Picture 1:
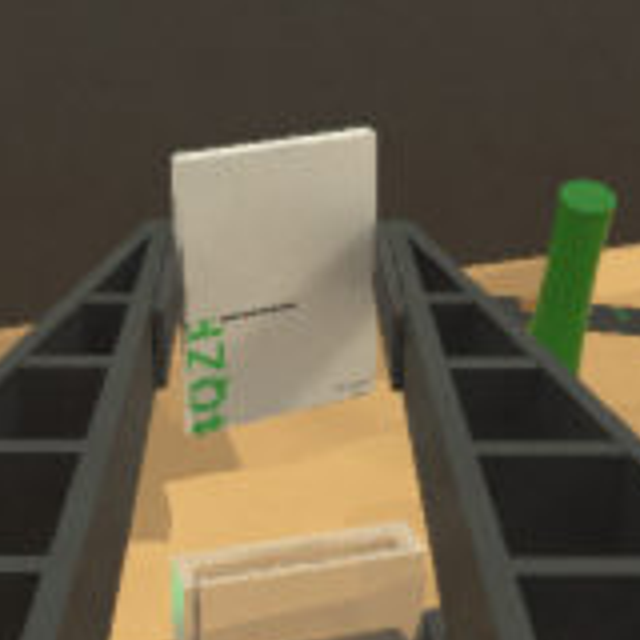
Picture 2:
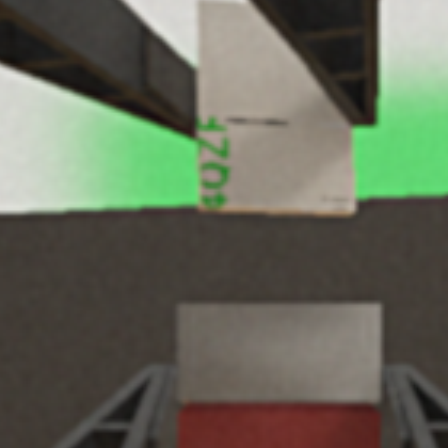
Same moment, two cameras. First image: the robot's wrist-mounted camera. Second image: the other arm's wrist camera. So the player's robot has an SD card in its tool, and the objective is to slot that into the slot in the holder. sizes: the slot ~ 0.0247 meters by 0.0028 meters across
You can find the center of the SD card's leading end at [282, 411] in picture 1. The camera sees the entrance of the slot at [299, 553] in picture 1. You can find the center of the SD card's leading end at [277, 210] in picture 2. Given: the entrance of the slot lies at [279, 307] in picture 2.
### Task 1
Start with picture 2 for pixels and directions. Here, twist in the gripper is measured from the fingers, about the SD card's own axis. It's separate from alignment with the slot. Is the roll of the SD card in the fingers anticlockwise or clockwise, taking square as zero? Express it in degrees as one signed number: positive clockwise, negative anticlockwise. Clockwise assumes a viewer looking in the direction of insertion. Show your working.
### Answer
Across its leading end, its midline runs from [198, 208] to [353, 213]
Square in the fingers, that would run from [203, 217] to [354, 204]
So it's rolled about 28° anticlockwise
So: -28
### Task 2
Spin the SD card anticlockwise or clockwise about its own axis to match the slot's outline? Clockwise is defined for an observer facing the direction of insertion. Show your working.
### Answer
Across its leading end, its midline runs from [198, 208] to [353, 213]
Matched to the slot, that would run from [198, 212] to [356, 209]
So it's rolled about 12° anticlockwise
So: Clockwise
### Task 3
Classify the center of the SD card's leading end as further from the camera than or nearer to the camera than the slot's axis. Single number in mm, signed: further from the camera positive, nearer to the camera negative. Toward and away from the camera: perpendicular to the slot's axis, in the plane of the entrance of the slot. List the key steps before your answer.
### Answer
Picture 2: leading end at [277, 210], slot at [279, 307]
Picture 1: leading end at [282, 411], slot at [299, 553]
Let g be the gap along the axis, d the offset away from picture 2's camera, and s the offset to the right in picture 2
s ≈ -0.3 mm
In picture 2 it looks 14.6 mm out along the axis: 0.99 g - 0.12 d = 14.6
In picture 1 it looks 16.2 mm out along the axis: 0.85 g + 0.51 d + 0.16 s = 16.2
Solving: g = 15.5 mm, d = 6.1 mm
So: 6.1
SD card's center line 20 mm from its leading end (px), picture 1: [278, 247]
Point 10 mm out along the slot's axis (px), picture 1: [300, 477]
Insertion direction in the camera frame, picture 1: [0.00, 0.94, 0.35]
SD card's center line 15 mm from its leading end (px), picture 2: [275, 113]
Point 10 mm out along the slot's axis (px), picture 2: [279, 239]
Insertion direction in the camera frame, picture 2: [0.00, 1.00, -0.02]
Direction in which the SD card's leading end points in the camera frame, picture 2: [0.02, 1.00, -0.05]
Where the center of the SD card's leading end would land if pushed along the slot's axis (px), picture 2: [277, 312]
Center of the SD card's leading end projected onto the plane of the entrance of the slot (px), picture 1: [281, 527]
